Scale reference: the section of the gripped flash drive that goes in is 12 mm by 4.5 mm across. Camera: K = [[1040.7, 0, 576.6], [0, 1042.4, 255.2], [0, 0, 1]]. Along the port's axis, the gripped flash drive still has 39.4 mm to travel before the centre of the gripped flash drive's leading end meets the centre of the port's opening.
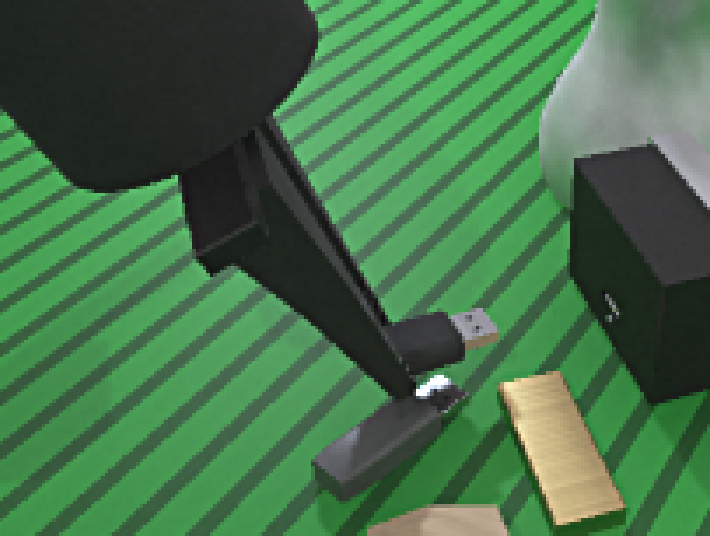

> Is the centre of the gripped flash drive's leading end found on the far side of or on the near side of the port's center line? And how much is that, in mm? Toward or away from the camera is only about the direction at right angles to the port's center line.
Can't tell exactly from this view: somewhere between 8.0 mm to the near side and 6.0 mm to the far side. A closer look or another angle would help.
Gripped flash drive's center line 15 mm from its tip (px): (443, 337)
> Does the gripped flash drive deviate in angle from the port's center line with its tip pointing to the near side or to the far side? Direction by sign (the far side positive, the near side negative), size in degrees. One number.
+8
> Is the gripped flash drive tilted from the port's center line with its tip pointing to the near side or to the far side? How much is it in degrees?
8 degrees to the far side
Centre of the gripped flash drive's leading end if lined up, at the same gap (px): (490, 333)
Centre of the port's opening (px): (610, 305)
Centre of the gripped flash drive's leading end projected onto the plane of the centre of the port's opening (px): (611, 296)
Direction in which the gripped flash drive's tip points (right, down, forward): [0.86, -0.23, 0.46]
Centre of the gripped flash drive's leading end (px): (490, 324)
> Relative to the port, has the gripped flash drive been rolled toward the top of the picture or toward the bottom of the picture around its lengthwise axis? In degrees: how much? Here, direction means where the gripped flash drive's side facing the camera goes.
Unclear from this view: somewhere between 38 degrees up and 3 degrees down. A closer look or another angle would help.
